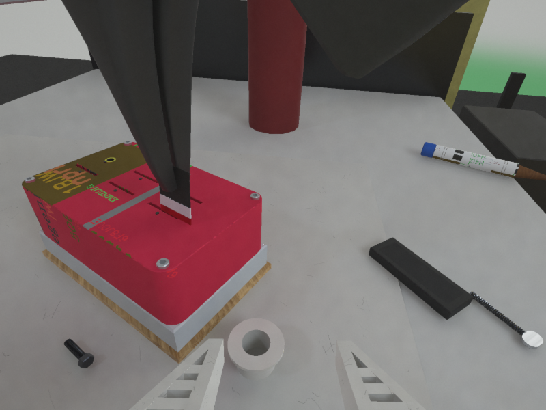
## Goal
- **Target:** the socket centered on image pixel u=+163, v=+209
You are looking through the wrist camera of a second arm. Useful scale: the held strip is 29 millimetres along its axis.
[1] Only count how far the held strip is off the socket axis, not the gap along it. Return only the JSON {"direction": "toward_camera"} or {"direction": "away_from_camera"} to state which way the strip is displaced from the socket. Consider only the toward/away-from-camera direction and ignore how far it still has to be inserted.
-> {"direction": "toward_camera"}

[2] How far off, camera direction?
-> 8.7 mm too close to the camera.

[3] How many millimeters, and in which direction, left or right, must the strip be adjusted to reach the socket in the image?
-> 5.8 mm, left

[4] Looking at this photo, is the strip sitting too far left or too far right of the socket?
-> It's sitting too far right.

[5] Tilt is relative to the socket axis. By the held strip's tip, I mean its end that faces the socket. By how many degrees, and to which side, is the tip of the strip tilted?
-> 5° to the left

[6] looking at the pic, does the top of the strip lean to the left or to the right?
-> right

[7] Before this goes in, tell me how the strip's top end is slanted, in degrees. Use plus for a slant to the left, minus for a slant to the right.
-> -5°

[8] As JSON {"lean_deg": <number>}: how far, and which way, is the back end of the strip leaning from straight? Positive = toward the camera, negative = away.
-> {"lean_deg": -3}

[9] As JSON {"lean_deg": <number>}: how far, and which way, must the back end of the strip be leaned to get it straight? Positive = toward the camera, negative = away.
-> {"lean_deg": 3}
